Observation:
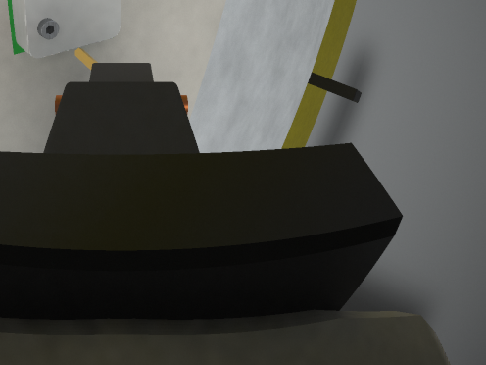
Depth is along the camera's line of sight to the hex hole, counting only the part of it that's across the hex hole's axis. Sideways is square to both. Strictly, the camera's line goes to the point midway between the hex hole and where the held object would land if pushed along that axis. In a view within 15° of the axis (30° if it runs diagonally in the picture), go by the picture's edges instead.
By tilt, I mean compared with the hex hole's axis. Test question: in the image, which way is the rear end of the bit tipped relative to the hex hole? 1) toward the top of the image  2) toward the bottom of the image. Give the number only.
2
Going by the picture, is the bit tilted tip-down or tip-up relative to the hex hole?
tip-up
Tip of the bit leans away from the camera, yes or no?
No
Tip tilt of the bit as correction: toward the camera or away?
As correction, the tip should be tilted 6° away from the camera.
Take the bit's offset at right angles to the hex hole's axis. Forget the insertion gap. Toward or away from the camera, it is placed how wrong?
Too much toward the camera
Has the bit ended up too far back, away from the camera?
No
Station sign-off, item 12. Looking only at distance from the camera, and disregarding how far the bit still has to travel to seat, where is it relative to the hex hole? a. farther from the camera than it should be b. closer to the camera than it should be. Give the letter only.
b
